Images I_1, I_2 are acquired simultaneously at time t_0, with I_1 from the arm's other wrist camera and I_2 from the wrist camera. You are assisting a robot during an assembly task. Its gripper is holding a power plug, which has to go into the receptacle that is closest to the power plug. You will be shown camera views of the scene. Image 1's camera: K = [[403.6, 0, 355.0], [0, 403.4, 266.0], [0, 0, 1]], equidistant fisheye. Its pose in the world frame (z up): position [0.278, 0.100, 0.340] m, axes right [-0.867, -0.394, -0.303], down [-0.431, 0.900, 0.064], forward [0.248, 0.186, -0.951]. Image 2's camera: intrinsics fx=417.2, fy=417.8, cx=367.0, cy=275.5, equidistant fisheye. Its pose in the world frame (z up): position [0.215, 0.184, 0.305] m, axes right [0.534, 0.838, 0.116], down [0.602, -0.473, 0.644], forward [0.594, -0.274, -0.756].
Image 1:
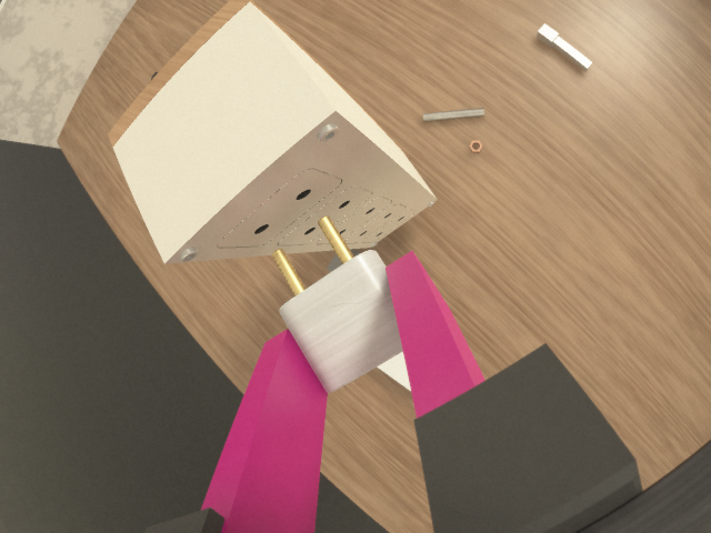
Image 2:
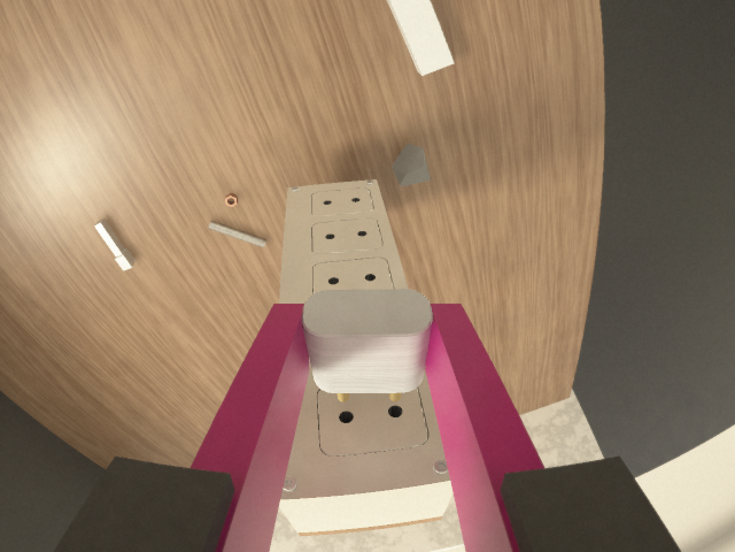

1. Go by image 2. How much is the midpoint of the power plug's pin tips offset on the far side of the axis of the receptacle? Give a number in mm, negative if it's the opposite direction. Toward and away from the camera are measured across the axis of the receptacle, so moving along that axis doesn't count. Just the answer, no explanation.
2
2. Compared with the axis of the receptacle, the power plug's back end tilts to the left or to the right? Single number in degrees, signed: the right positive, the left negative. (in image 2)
1
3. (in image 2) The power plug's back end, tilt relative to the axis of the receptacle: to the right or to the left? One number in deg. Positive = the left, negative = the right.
-1
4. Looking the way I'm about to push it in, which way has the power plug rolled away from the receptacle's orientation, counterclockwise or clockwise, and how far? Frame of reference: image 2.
Clockwise, 7°.
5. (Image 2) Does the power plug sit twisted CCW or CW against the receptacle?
It sits twisted 7° CW.
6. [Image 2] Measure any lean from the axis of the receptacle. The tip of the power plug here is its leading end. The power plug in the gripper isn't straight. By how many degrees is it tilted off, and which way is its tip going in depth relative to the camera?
3°, tip away from the camera
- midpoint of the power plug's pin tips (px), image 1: (299, 235)
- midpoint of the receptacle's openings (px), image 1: (281, 212)
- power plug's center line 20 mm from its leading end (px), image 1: (330, 287)
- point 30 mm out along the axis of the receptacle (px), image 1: (330, 289)
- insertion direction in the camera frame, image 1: [-0.54, -0.83, 0.12]
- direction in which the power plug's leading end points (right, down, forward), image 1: [-0.52, -0.84, 0.17]
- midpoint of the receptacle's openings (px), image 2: (370, 414)
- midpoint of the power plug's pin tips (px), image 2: (369, 397)
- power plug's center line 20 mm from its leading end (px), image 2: (368, 367)
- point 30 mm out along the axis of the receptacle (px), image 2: (368, 368)
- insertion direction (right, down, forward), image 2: [0.03, 0.76, 0.65]
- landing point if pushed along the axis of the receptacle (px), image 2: (369, 410)
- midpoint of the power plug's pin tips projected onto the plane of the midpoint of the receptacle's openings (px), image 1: (284, 212)
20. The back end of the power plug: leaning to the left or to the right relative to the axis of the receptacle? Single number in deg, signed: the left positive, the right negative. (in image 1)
1
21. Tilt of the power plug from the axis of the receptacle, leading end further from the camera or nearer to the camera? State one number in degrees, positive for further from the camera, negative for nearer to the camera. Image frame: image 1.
3
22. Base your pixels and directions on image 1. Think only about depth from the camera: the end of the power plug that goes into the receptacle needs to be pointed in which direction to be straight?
Toward the camera
